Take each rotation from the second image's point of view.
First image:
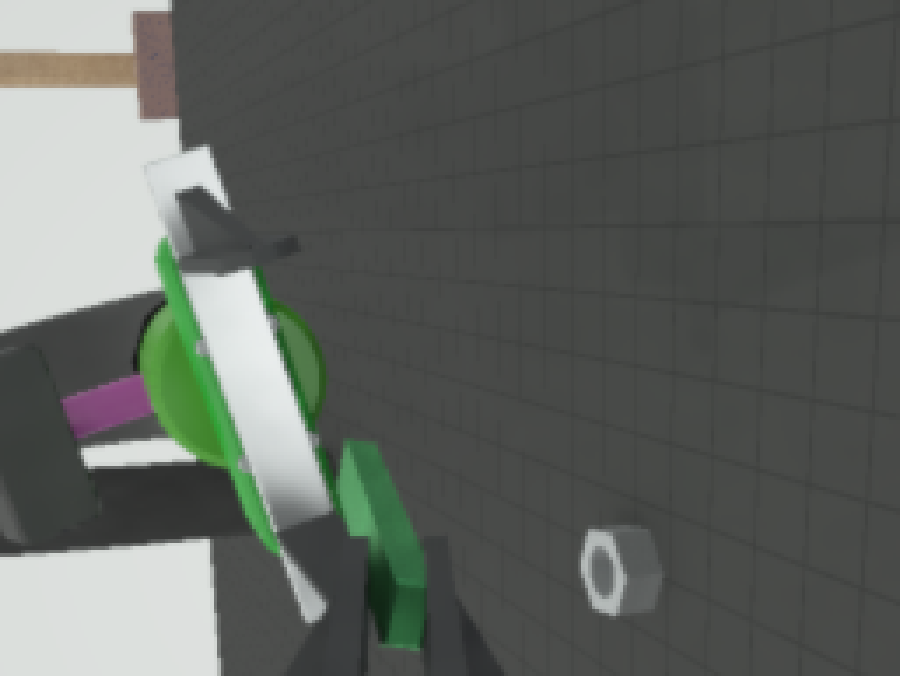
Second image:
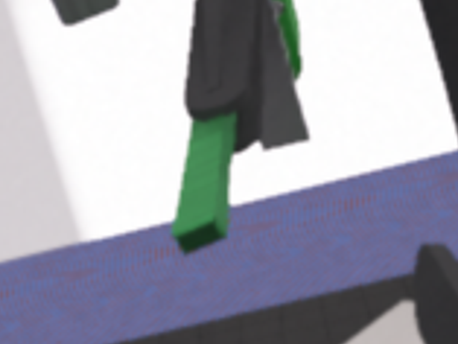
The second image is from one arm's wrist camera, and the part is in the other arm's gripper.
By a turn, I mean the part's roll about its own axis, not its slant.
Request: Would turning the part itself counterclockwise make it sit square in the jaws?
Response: No
